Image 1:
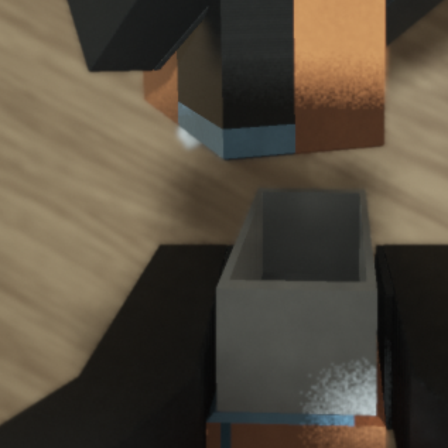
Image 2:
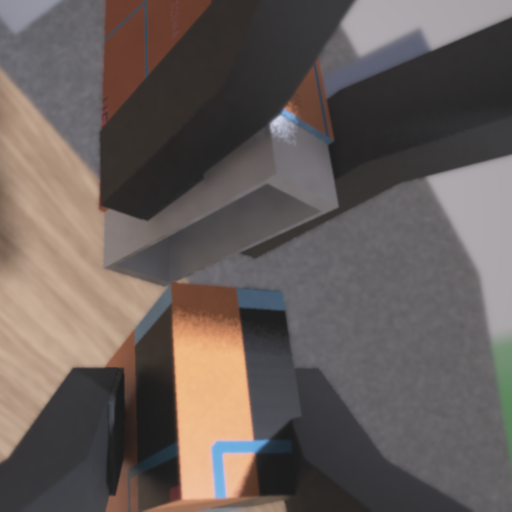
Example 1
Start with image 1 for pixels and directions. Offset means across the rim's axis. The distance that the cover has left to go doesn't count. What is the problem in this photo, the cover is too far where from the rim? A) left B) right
A

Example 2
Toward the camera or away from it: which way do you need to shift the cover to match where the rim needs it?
Toward
